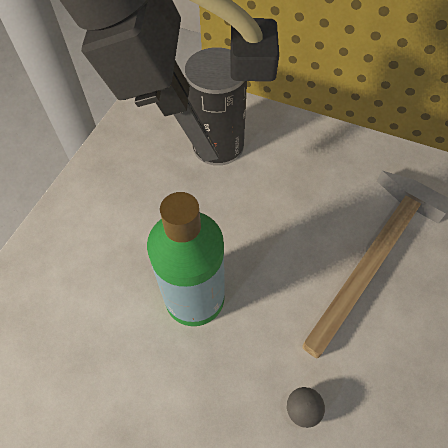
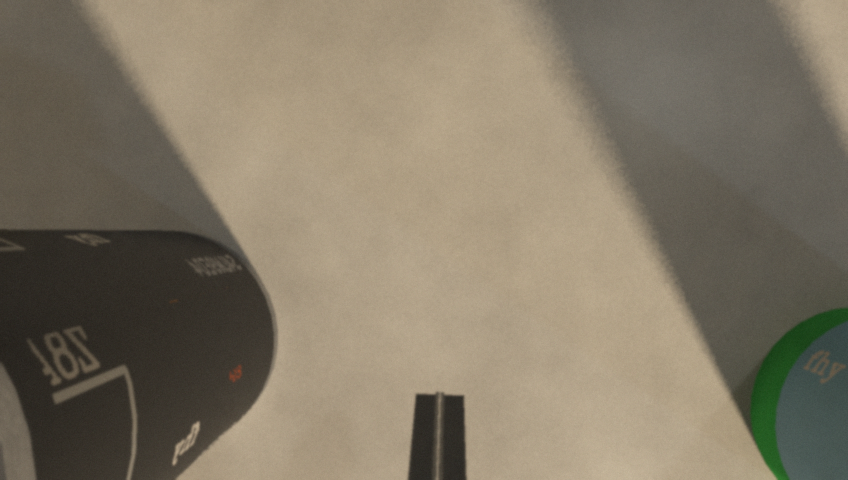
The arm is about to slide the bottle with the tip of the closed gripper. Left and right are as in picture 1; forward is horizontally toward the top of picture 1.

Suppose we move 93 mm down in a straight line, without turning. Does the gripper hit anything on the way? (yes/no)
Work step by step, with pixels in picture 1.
Path of the gripper's tip: (211, 157) to (213, 206)
Height above the table: 77 mm to -16 mm
After 75 mm, a finger hits the table at (207, 198).
Answer: yes
